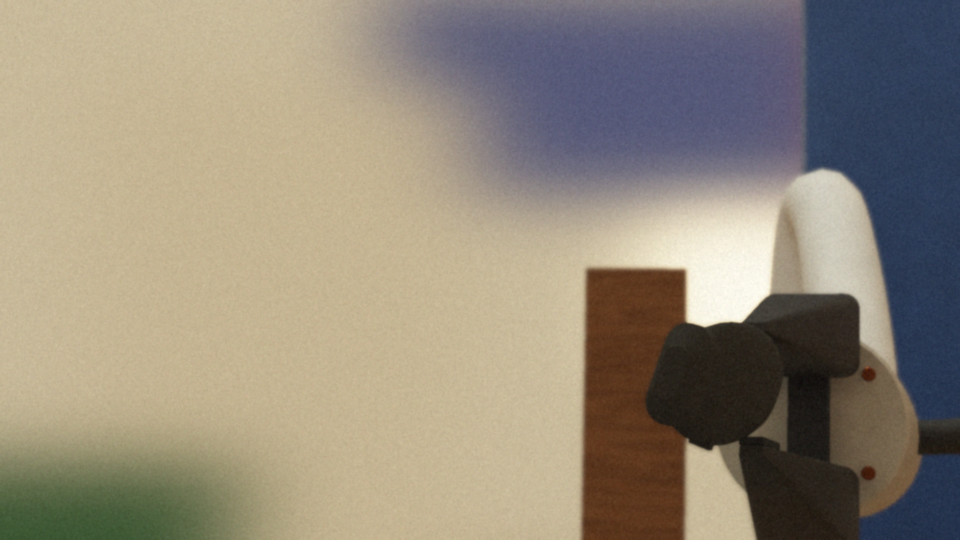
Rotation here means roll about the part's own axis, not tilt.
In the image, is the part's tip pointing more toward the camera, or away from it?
toward
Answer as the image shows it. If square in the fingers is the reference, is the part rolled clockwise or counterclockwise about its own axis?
clockwise
